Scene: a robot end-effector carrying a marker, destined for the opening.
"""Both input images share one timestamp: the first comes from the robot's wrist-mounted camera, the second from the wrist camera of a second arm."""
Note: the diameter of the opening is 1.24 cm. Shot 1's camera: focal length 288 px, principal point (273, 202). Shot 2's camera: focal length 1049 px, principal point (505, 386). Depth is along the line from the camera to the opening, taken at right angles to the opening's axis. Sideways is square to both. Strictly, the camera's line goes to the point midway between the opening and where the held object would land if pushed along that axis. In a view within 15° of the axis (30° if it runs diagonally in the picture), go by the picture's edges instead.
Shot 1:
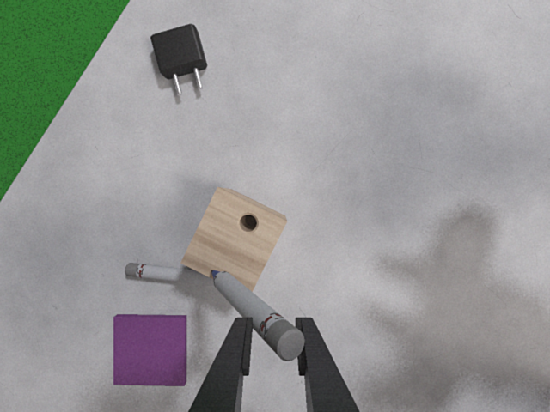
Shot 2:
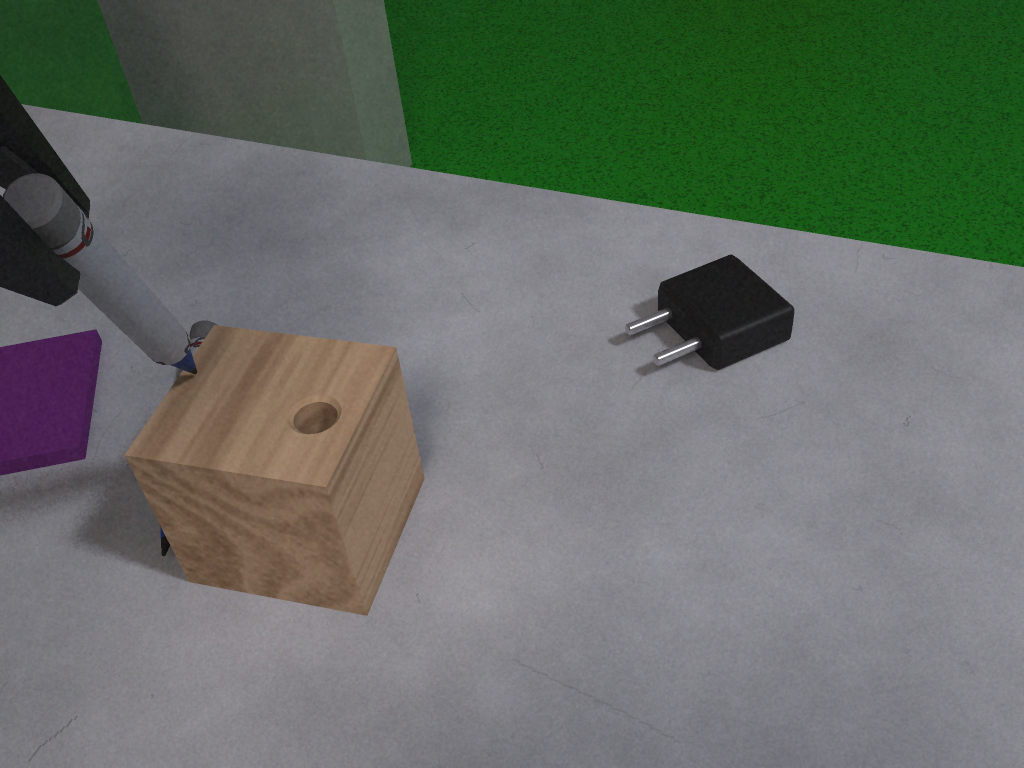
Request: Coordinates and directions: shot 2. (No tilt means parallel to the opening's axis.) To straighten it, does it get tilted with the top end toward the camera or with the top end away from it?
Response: Top away
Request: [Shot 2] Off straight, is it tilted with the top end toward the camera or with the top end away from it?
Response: Top toward
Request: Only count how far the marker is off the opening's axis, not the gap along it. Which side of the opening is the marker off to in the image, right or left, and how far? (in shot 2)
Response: Left, 27.2 mm
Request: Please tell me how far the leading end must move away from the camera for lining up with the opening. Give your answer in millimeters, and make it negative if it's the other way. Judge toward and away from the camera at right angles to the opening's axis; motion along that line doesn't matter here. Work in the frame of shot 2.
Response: -31.2
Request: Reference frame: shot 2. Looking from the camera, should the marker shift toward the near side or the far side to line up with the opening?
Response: Near side
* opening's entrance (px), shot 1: (247, 223)
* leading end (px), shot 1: (212, 270)
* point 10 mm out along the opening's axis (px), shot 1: (246, 224)
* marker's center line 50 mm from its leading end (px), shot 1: (237, 294)
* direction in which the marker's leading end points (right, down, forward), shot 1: [-0.46, -0.05, 0.88]
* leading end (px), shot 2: (195, 372)
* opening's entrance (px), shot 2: (314, 414)
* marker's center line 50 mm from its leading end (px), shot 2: (135, 309)
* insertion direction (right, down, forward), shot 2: [0.09, 0.71, 0.70]
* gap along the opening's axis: 2.1 mm
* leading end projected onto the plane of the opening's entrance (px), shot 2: (197, 377)
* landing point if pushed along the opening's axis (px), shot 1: (212, 269)
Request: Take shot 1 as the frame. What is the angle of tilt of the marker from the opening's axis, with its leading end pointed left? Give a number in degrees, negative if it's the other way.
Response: 29
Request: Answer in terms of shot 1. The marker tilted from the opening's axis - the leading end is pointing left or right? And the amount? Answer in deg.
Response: left, 29°
